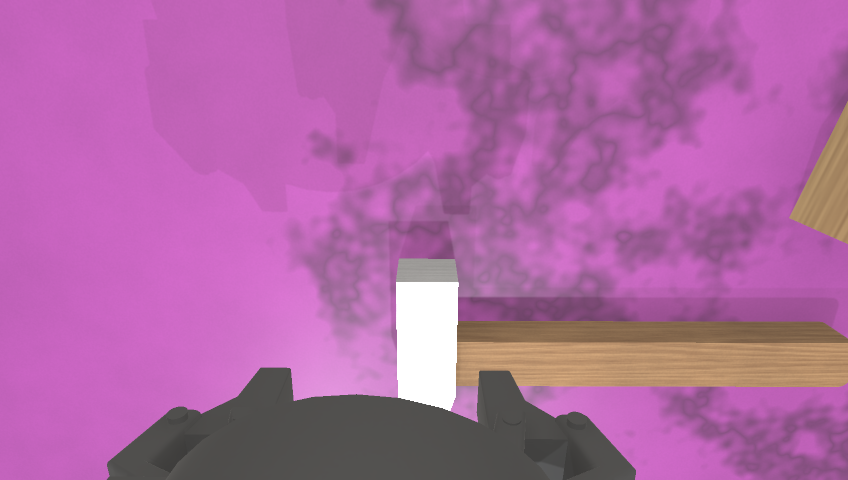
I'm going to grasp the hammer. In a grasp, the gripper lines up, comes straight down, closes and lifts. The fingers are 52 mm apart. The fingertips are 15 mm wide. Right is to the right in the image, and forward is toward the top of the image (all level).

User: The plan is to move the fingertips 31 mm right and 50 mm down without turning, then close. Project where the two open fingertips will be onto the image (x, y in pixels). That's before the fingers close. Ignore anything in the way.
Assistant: (409, 306) and (548, 308)

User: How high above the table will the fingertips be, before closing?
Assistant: 8 mm

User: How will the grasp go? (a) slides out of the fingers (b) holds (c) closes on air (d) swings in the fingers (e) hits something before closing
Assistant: e

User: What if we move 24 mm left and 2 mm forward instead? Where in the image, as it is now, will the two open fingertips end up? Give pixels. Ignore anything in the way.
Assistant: (208, 385) and (393, 388)

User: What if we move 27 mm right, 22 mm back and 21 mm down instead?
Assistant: (395, 408) and (551, 410)
